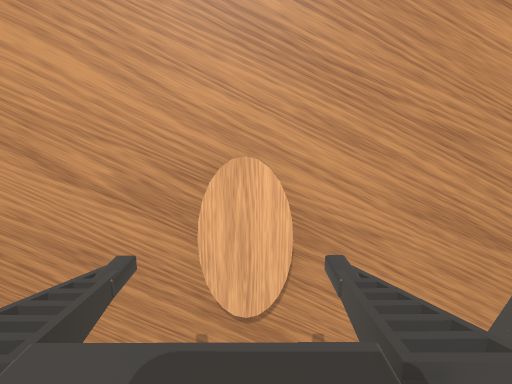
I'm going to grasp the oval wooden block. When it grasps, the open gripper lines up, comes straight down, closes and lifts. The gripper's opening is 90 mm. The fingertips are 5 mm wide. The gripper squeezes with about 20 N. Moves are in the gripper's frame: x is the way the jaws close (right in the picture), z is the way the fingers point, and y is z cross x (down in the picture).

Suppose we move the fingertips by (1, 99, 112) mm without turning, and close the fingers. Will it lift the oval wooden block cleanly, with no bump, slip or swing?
No

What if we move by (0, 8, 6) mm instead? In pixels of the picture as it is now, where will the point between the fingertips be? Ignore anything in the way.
(231, 272)

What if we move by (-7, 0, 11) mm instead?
(217, 254)

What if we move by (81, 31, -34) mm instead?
(429, 371)

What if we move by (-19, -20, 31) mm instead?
(200, 207)

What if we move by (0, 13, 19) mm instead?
(233, 272)

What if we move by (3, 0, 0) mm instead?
(237, 262)

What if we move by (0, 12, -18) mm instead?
(228, 305)
